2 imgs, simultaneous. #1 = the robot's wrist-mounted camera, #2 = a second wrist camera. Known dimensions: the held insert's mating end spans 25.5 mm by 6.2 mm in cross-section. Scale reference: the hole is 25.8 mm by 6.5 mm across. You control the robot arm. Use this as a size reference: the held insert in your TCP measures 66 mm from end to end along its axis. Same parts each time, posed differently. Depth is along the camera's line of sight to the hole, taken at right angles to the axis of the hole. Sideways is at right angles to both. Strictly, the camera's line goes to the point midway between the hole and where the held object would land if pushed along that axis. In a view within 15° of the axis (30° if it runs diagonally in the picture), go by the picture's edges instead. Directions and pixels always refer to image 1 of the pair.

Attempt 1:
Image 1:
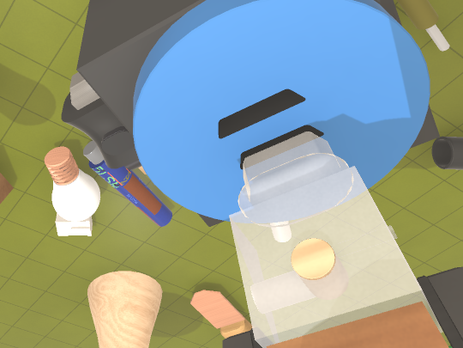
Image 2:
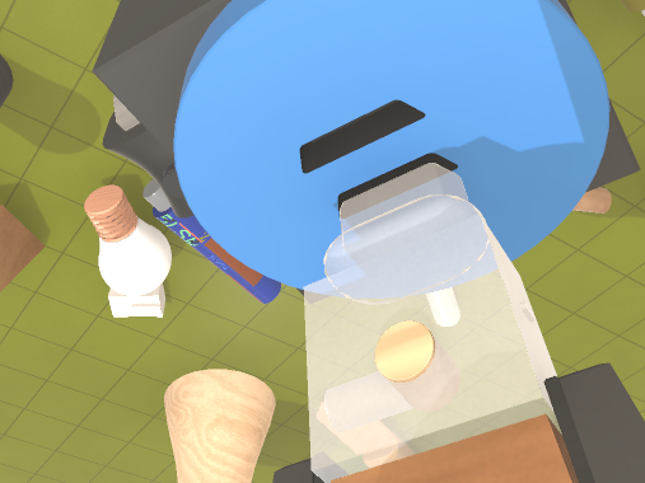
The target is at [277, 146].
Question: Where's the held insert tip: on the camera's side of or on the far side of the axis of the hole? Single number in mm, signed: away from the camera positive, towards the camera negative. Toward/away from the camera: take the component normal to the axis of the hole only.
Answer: 0.0
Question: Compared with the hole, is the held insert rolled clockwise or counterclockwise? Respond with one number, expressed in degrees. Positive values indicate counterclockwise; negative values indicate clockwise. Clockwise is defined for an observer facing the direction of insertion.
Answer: 0
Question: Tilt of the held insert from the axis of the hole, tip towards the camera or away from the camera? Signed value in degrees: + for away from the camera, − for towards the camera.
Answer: 0

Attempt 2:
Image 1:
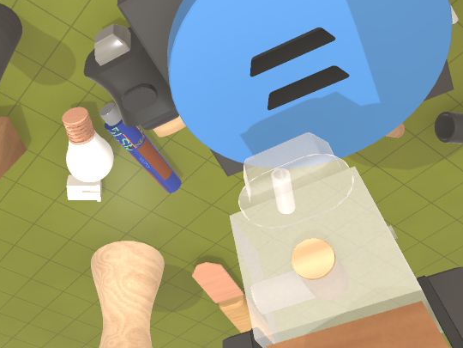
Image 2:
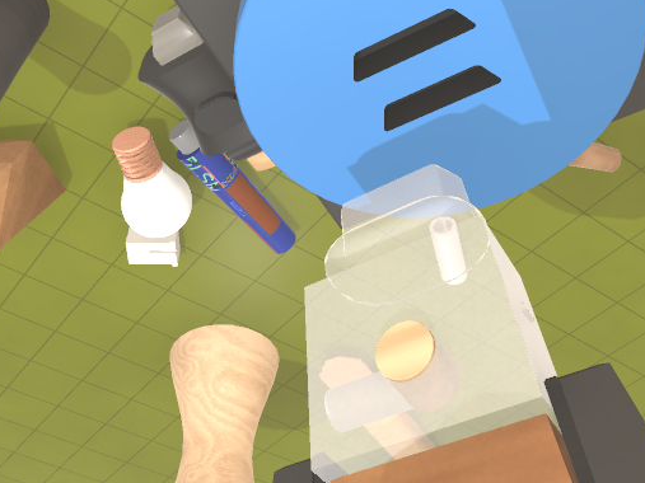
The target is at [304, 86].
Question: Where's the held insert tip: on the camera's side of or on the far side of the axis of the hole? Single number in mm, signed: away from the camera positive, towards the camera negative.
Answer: +4.3
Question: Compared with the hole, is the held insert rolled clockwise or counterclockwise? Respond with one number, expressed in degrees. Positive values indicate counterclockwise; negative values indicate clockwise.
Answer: +3
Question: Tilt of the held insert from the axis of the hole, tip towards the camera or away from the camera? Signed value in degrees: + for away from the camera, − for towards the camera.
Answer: 0

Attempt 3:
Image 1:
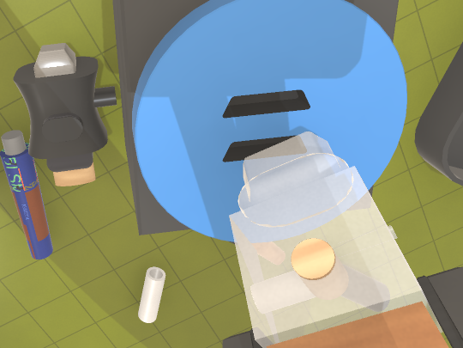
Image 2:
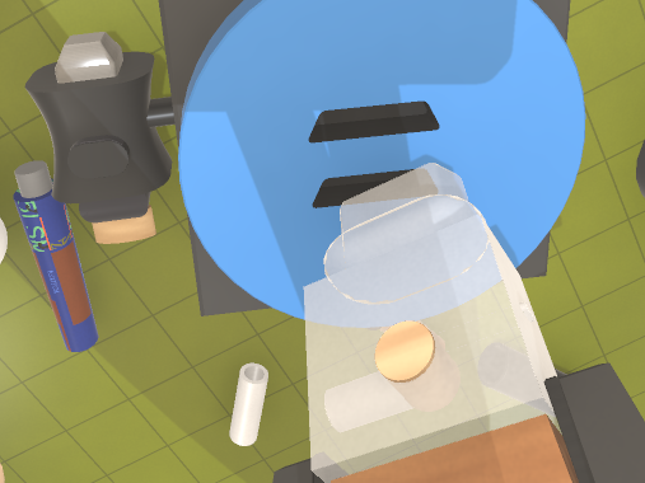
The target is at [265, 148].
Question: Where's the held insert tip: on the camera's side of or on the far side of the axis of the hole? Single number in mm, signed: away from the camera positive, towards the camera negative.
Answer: -0.1
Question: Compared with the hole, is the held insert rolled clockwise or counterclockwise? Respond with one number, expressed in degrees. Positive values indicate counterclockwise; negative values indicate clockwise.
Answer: +29
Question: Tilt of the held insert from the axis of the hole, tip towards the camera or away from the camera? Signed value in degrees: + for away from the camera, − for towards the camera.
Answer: -8

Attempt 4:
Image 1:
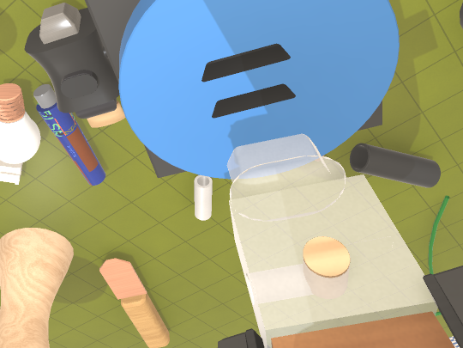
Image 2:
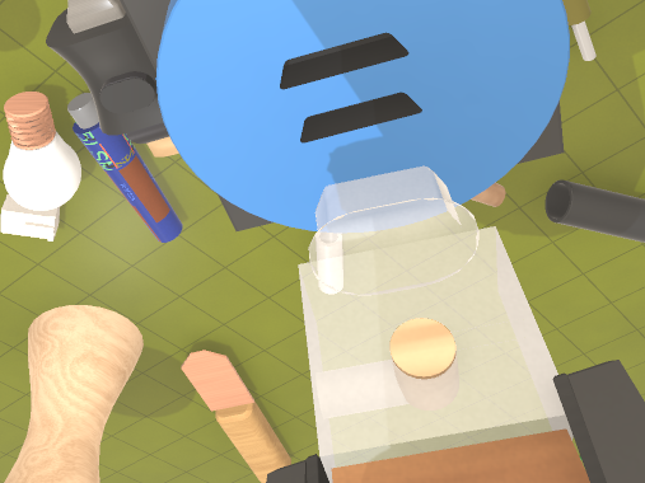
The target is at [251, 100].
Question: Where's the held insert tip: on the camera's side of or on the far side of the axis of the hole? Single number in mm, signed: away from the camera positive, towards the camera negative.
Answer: +5.7
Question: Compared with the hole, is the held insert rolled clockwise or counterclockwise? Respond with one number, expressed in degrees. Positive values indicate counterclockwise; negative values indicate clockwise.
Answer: -5
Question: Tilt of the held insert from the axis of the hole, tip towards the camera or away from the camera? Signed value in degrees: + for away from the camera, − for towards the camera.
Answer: -2

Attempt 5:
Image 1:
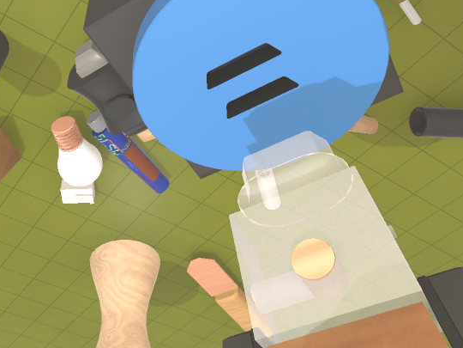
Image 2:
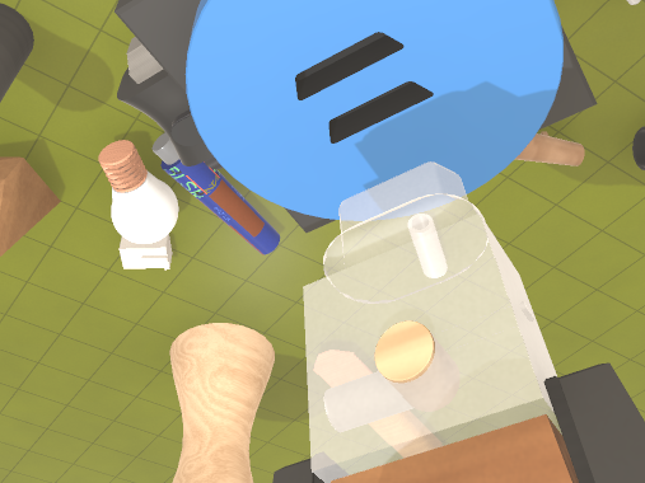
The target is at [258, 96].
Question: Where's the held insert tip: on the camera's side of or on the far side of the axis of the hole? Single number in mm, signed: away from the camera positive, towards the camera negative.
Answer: +0.1
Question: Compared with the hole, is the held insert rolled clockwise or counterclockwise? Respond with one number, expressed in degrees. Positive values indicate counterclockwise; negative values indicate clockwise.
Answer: 0
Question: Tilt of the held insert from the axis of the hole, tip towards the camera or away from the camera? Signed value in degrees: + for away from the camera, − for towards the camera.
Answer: 0

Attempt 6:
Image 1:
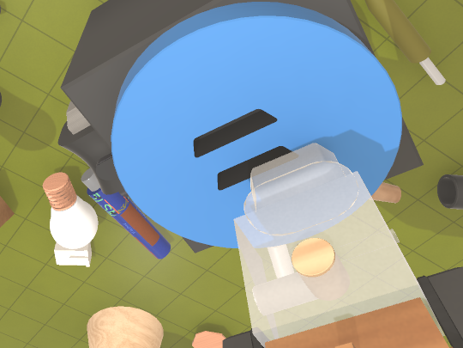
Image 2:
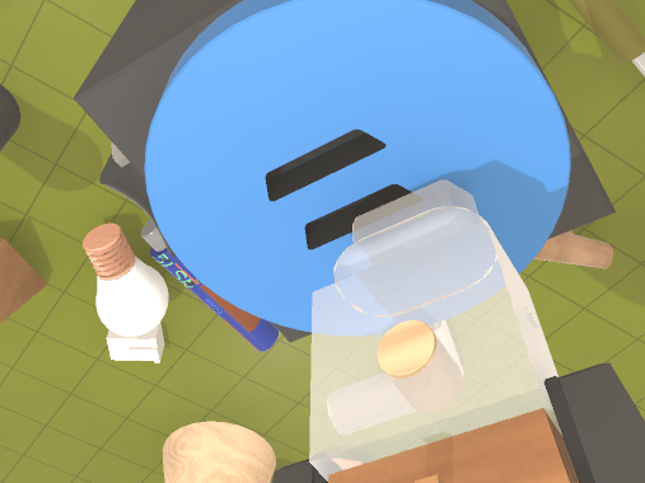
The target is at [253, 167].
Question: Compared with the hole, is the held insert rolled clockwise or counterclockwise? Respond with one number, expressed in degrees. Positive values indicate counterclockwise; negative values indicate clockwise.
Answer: -1
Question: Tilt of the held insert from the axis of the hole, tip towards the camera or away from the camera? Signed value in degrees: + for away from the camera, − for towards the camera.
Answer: 0
